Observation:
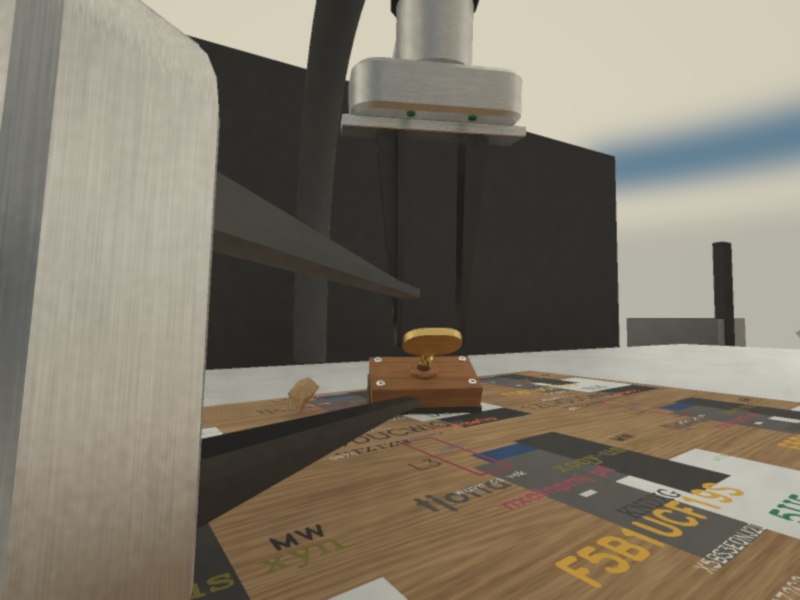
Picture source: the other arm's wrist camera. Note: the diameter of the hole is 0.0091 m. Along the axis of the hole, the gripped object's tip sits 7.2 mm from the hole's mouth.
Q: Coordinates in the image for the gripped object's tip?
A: (425, 360)
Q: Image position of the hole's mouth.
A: (423, 367)
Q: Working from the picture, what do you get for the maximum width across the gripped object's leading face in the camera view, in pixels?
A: 12 px
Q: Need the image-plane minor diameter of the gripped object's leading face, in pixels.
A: 11 px
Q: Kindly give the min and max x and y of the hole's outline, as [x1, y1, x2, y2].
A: [416, 364, 430, 371]
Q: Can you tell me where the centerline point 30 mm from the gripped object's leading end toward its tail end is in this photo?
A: (433, 338)
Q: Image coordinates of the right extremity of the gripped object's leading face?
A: (431, 361)
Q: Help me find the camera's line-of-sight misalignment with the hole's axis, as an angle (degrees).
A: 58 degrees
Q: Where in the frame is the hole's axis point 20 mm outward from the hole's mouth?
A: (425, 341)
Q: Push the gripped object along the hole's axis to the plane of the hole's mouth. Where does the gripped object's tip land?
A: (424, 370)
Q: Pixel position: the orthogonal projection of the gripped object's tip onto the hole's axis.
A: (424, 358)
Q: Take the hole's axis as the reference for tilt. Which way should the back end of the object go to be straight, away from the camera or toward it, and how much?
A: Away from the camera, 32 degrees.
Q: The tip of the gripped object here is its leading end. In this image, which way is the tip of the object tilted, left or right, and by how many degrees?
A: Left, 7 degrees
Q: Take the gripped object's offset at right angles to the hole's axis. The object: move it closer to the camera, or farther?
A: Farther
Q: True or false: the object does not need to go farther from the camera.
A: False
